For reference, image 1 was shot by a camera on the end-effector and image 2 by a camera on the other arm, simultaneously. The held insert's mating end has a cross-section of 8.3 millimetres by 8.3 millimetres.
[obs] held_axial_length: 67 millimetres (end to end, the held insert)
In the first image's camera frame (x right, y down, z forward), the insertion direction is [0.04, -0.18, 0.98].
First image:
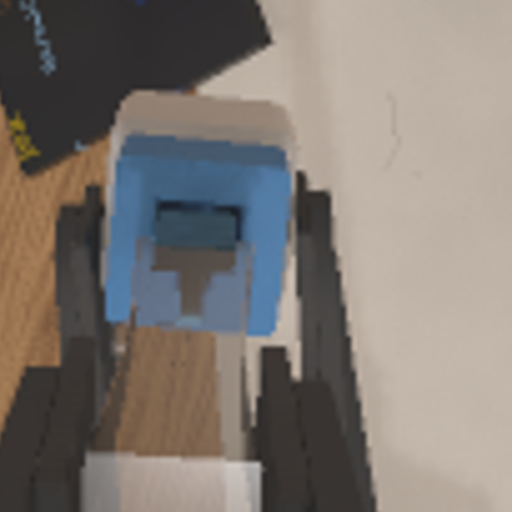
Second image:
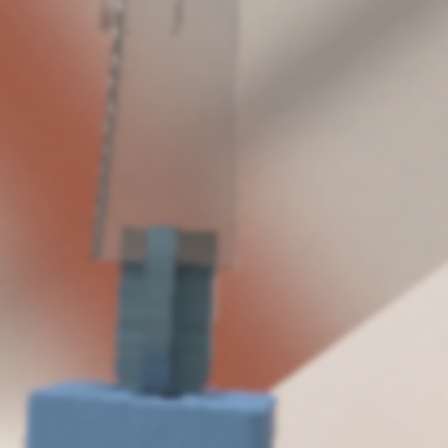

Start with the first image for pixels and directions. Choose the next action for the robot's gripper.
Twist the held insert 2° clockwise, as seen from its back end. Then guide it straight in.
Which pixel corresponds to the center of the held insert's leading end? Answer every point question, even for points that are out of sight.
(195, 246)
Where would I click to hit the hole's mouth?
(196, 246)
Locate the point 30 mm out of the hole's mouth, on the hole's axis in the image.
(192, 333)
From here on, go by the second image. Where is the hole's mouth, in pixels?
(159, 393)
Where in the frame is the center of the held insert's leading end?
(158, 391)
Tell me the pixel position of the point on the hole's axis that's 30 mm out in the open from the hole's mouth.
(182, 45)
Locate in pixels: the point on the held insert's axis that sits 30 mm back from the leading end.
(177, 43)
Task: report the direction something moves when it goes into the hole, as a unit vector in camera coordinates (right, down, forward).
[-0.07, 1.00, -0.04]
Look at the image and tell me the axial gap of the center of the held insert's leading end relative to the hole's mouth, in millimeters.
0.2 mm
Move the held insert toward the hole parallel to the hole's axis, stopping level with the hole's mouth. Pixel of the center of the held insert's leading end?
(158, 393)
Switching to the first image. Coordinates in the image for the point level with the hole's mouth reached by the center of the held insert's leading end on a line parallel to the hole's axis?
(195, 246)
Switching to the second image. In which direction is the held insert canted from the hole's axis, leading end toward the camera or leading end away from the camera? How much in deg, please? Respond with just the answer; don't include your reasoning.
0°
